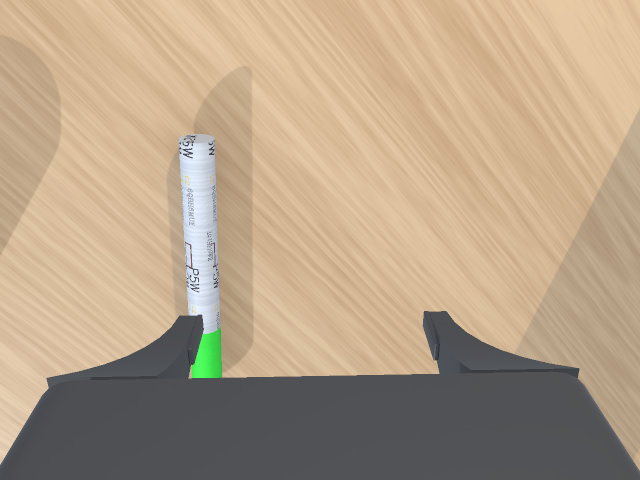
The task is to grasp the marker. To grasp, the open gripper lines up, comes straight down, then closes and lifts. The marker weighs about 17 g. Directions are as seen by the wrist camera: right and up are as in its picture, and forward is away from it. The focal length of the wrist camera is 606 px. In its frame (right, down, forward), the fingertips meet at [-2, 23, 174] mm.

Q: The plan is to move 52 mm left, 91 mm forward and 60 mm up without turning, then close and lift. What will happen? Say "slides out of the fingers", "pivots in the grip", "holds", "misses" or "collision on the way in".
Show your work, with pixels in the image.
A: Open fingertips: [123, 156] and [268, 154]
Their height above the table: 21 mm
Way in: clear.
Between the pads: nothing. They close 5 mm short of it.
Answer: misses

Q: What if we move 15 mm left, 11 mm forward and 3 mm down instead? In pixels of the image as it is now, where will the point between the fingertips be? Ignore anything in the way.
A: [264, 326]

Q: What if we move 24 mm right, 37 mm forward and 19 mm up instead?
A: [383, 251]

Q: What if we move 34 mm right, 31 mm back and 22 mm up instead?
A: [454, 245]

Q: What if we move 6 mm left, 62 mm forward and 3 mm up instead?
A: [300, 291]

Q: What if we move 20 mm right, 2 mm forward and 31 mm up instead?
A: [384, 210]

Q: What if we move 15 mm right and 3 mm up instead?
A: [366, 310]

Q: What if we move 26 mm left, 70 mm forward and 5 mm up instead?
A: [250, 284]
